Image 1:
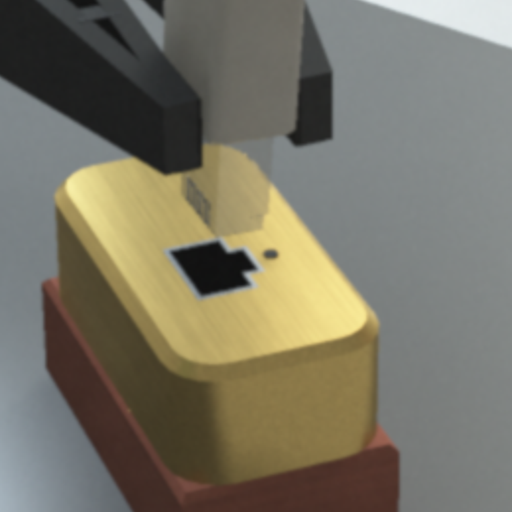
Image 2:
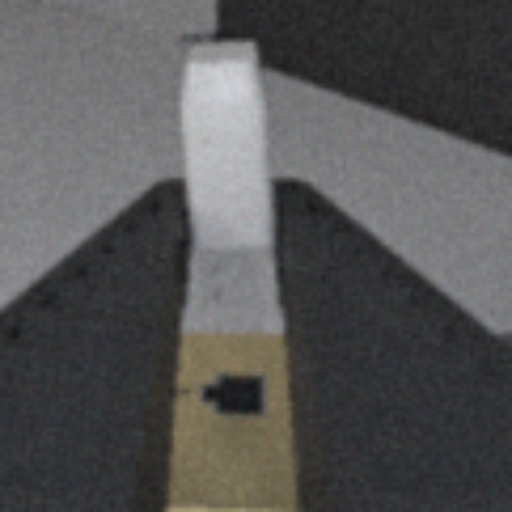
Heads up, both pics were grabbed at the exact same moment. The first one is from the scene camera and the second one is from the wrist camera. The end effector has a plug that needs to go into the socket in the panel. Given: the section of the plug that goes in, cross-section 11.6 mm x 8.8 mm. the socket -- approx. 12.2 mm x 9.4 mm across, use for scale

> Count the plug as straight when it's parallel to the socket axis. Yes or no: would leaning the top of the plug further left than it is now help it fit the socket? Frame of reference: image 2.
no
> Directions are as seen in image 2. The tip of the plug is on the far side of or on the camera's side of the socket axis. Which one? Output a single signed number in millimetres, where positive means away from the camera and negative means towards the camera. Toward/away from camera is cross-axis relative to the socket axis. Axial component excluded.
4.7
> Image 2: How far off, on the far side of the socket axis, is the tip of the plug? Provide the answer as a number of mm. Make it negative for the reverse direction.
4.7
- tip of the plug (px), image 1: (221, 212)
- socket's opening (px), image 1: (210, 268)
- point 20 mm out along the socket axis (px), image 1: (207, 136)
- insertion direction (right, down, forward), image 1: [0.01, 0.86, 0.52]
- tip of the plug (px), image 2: (240, 318)
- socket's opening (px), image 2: (239, 394)
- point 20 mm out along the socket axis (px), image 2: (239, 279)
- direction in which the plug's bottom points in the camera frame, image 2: [0.07, 0.94, 0.35]
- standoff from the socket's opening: 11.2 mm
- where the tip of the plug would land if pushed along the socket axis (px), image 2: (240, 379)
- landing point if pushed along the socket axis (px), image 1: (222, 286)
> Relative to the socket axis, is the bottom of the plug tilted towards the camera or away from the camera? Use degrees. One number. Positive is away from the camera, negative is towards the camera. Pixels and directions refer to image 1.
-1
